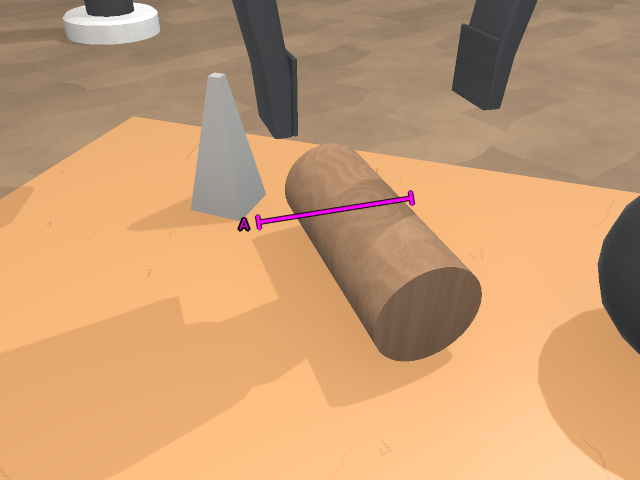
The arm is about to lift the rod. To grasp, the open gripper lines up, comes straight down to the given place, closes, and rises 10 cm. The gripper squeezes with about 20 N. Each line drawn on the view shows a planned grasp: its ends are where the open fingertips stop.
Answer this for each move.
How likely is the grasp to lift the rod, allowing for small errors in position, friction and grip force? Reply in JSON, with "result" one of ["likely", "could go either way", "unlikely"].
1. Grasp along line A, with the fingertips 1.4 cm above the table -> {"result": "likely"}
